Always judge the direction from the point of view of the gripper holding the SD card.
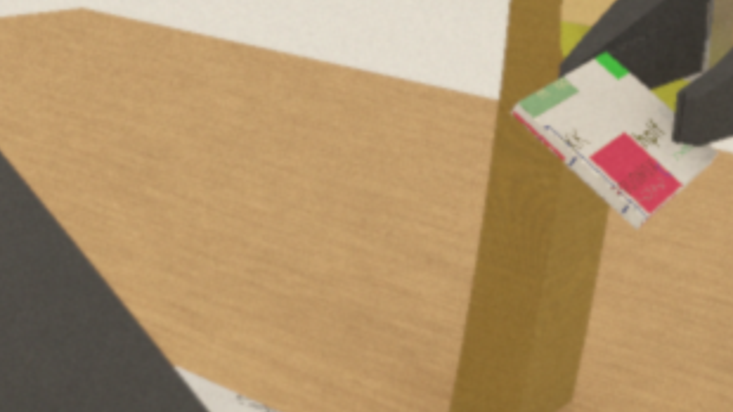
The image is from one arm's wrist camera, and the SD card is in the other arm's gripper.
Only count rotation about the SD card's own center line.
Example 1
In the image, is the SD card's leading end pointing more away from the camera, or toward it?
Toward
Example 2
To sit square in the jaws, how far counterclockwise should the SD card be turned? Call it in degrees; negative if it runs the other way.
-30
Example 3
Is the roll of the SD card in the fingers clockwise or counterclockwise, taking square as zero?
Counterclockwise
